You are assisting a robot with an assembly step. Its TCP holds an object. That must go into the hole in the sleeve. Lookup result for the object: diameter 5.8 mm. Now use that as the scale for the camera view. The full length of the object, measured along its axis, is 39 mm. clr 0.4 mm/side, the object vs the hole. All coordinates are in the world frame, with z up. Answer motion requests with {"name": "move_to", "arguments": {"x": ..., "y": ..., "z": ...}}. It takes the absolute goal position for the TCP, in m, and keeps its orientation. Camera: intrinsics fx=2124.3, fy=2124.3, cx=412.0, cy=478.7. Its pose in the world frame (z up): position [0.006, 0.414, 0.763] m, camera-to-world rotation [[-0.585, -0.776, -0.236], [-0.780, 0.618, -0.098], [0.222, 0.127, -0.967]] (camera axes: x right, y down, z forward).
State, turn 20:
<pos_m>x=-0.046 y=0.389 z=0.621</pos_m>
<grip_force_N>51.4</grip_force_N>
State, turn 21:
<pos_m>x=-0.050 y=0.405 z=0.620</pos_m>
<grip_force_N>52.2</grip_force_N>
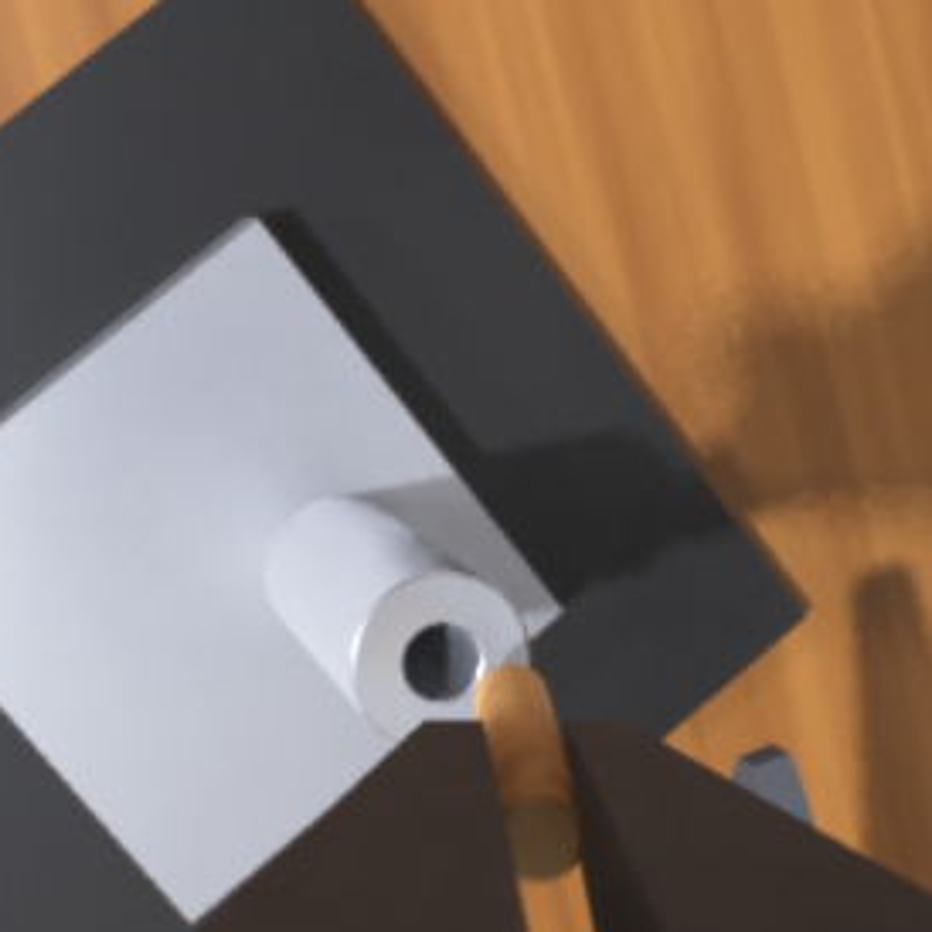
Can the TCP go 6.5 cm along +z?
{"name": "move_to", "arguments": {"x": -0.050, "y": 0.405, "z": 0.685}}
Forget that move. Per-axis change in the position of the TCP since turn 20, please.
x=-0.004 y=0.016 z=-0.001
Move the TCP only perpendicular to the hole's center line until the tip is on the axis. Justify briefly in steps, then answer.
Now at x=-0.050 y=0.405 z=0.620
Move by x=0.004 y=0.002 z=0.000
x: -0.050 + 0.004 = -0.046
y: 0.405 + 0.002 = 0.407
z: 0.620 + 0.000 = 0.620
Final answer: {"name": "move_to", "arguments": {"x": -0.046, "y": 0.407, "z": 0.620}}
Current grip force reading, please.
52.2 N
